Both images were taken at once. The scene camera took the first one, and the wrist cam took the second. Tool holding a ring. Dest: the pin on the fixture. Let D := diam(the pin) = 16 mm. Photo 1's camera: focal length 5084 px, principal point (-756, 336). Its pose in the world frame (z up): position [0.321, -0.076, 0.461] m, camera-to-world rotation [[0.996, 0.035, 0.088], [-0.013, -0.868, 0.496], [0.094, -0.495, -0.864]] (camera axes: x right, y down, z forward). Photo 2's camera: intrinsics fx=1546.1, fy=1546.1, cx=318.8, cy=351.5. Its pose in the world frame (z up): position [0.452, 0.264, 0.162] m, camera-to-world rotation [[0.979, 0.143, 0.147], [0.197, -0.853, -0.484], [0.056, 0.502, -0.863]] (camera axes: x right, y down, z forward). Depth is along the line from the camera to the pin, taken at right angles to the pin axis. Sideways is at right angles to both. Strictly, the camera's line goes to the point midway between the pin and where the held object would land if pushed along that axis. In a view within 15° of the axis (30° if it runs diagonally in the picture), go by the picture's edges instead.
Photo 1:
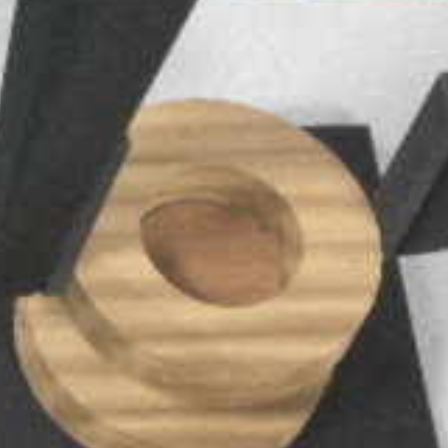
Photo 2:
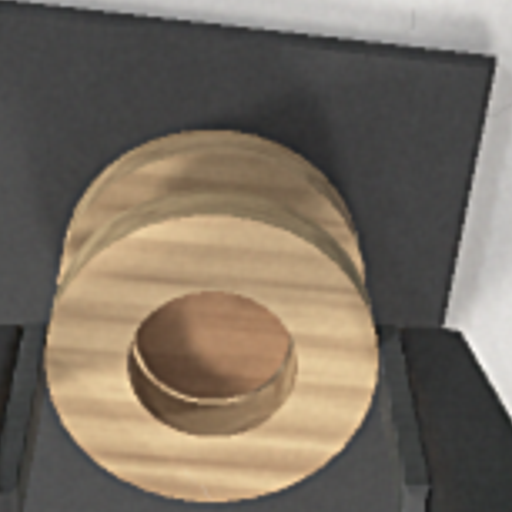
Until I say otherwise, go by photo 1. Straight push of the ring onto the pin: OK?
Yes. It's lined up and straight, so push it straight on.
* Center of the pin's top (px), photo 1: (205, 269)
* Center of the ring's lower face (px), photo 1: (205, 267)
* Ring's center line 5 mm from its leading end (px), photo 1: (218, 242)
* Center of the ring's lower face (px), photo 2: (213, 334)
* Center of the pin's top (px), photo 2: (212, 334)
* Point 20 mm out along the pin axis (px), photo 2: (211, 441)
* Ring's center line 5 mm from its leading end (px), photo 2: (212, 358)
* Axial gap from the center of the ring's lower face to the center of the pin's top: 0.2 mm
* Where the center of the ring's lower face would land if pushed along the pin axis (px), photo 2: (213, 333)
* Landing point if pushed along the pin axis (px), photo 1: (205, 268)
